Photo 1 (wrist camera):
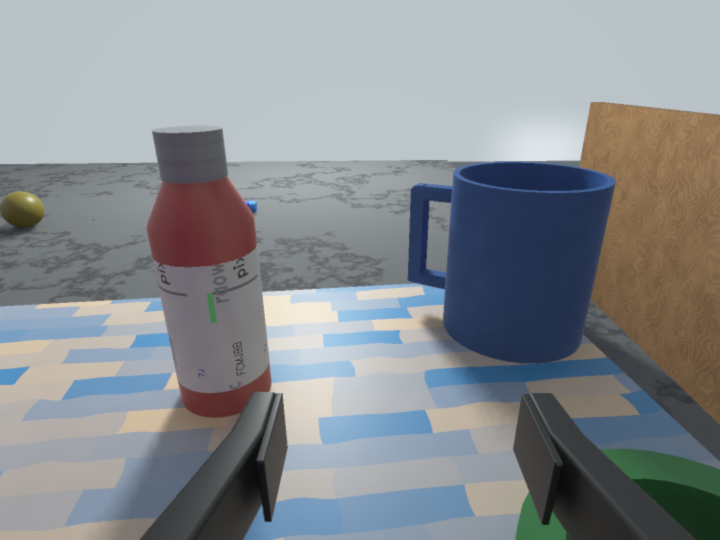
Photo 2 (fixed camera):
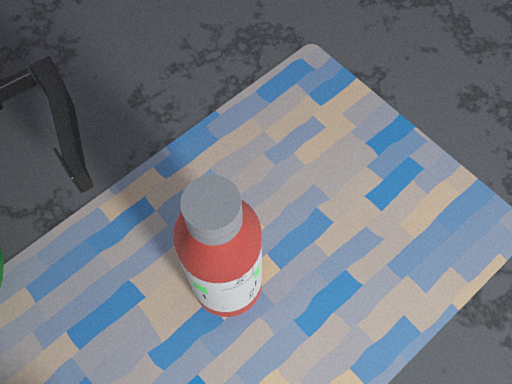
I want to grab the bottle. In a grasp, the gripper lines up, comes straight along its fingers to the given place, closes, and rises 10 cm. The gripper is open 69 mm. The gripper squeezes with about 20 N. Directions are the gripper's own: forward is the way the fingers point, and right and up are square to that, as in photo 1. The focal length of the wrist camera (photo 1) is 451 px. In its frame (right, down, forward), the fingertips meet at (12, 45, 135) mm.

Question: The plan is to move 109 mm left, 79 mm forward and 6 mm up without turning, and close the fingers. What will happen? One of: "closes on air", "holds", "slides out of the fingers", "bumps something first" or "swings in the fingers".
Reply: bumps something first

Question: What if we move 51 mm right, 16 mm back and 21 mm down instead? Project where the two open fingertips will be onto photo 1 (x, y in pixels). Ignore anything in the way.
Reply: (459, 520) and (706, 523)

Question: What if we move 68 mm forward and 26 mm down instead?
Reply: (314, 361) and (465, 361)
